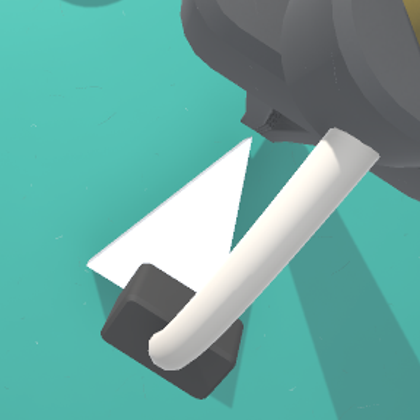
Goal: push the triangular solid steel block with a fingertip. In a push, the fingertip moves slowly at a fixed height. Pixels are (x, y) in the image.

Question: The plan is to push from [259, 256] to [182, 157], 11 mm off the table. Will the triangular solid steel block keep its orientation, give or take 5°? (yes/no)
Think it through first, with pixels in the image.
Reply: In the image, it goes mostly up.
The center of mass is at [181, 245].
The push's line passes right of the center of mass.
Pushing up, right of the center of mass, turns it counterclockwise.
Answer: no
